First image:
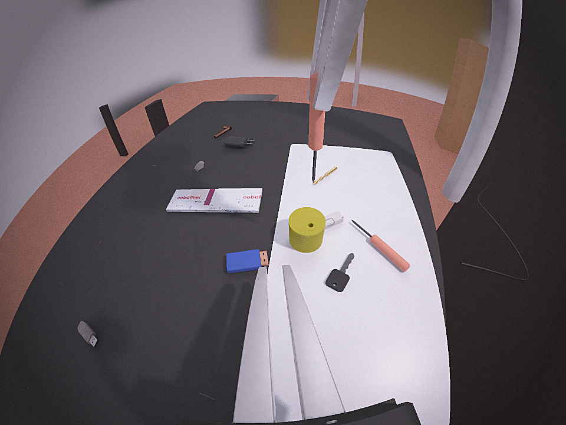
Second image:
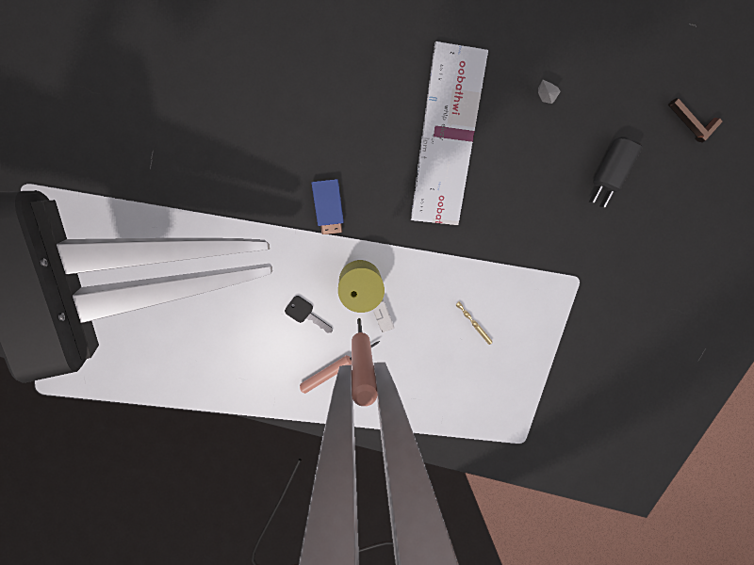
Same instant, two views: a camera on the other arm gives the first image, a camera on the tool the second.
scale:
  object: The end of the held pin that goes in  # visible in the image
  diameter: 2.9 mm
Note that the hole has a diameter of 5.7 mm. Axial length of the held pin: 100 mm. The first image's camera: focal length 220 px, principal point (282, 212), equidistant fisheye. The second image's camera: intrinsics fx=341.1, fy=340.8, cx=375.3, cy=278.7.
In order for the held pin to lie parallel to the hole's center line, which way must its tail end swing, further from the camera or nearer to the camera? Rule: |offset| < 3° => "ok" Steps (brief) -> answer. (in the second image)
If it were straight, the held pin would be seen about 22° from end-on
It's seen about 22° from end-on
Its tail end leans 22 - 22 = 0°
Final answer: ok
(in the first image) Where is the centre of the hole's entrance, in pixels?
(310, 224)
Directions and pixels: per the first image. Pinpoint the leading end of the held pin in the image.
(313, 182)
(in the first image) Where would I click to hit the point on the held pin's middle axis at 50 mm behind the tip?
(316, 135)
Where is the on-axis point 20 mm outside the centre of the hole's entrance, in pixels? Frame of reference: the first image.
(311, 212)
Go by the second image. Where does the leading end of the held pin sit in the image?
(359, 317)
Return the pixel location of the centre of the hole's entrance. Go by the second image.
(353, 294)
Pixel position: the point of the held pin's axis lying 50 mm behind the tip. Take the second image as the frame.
(361, 348)
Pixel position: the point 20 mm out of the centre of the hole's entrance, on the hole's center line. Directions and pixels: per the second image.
(354, 301)
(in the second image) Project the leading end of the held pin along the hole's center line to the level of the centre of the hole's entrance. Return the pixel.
(357, 293)
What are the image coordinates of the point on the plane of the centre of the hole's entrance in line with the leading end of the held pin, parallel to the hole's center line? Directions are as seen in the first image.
(310, 222)
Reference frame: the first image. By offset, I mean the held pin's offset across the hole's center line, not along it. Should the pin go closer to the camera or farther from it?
Closer
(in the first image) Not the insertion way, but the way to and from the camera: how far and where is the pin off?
2.9 mm too far from the camera
